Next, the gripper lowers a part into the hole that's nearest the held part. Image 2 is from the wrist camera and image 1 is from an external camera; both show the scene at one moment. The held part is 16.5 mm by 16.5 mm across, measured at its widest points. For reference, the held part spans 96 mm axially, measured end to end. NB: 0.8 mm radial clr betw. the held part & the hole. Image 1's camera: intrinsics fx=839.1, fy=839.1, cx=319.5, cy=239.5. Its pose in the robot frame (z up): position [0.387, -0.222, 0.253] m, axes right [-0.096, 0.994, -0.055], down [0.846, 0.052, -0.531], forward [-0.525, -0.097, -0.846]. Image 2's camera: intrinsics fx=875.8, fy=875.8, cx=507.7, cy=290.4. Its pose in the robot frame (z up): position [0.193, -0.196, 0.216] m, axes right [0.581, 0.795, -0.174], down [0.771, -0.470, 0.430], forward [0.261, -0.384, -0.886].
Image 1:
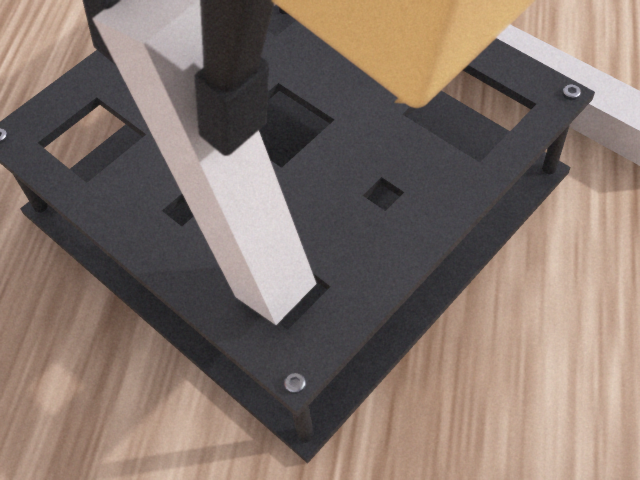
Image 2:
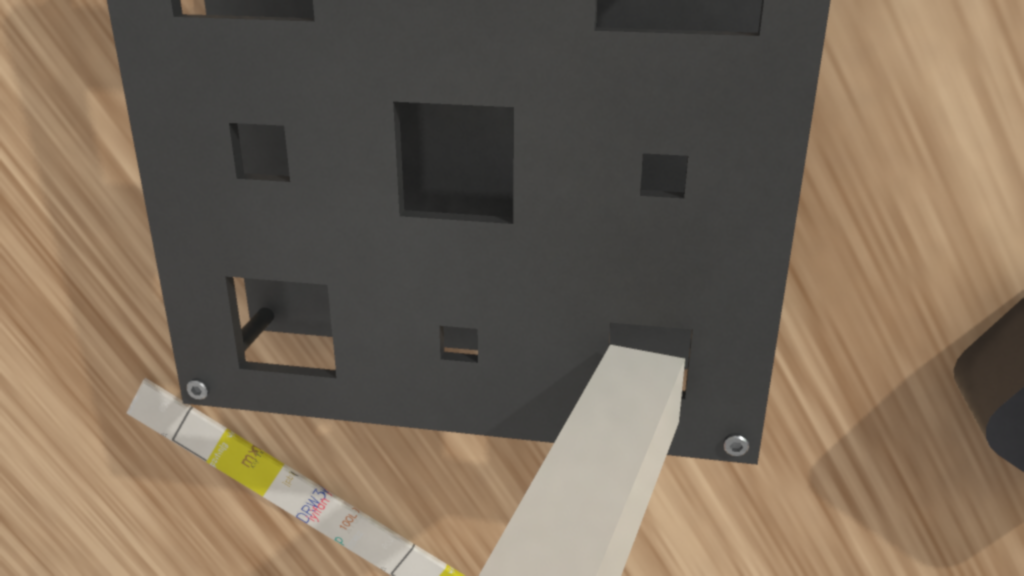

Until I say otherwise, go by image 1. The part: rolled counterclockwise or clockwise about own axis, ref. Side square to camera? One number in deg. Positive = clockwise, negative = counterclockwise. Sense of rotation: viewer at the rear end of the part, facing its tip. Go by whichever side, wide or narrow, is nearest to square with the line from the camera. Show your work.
Across its tip, its midline runs from (255, 310) to (295, 270)
Square to the camera, that would run from (248, 302) to (302, 278)
So it's rolled about 26° counterclockwise
Answer: -26

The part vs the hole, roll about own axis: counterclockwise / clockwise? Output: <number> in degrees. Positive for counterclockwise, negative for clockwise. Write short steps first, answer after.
Across its tip, its midline runs from (255, 310) to (295, 270)
Matched to the hole, that would run from (255, 310) to (295, 270)
So it's rolled about 0°
Answer: 0

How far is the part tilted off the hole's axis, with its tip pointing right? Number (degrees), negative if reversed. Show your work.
Tip at (275, 290)
50 mm back along its center line: (221, 168)
If it were straight, that would be at (253, 185)
The difference has a component of 29.2 px left
At about 4.34 px/mm, that's 29.2 / 4.34 = 6.7 mm
Its rear end leans asin(6.7 / 50) = 8° that way, so its tip points right
Answer: 8

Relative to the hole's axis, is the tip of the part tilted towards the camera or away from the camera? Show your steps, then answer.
Tip at (275, 290)
50 mm back along its center line: (221, 168)
If it were straight, that would be at (253, 185)
The difference has a component of 25.6 px away from the camera
At about 3.45 px/mm, that's 25.6 / 3.45 = 7.4 mm
Its rear end leans asin(7.4 / 50) = 9° that way, so its tip points towards the camera
Answer: Towards

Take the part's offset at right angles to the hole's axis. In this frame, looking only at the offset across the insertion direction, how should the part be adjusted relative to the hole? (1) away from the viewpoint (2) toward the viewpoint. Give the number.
1
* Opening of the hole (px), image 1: (286, 289)
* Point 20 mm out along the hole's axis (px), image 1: (279, 253)
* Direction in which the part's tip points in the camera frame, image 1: [0.21, 0.62, 0.76]
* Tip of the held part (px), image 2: (644, 383)
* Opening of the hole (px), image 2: (648, 361)
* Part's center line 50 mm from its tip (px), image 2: (576, 530)
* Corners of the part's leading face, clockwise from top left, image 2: (610, 344), (685, 358), (678, 422), (606, 407)
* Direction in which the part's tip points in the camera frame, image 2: [0.37, -0.42, 0.83]
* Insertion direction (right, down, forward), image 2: [0.17, -0.43, 0.89]
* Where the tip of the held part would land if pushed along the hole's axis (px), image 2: (645, 374)
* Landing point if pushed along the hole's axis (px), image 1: (277, 297)

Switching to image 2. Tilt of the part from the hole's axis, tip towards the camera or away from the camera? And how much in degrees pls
Towards, 1°
